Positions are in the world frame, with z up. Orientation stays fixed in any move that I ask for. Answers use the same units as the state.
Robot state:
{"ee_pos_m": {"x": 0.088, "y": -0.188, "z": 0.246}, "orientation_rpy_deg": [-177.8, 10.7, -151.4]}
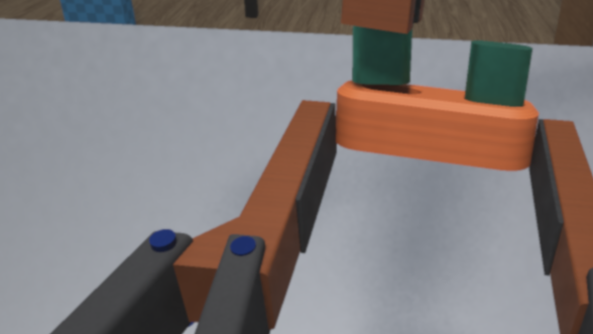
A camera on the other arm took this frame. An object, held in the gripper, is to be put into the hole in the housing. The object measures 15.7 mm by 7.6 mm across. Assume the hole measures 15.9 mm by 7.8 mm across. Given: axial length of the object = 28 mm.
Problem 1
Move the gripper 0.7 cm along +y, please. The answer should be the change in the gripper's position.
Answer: {"x": 0.000, "y": 0.007, "z": 0.000}
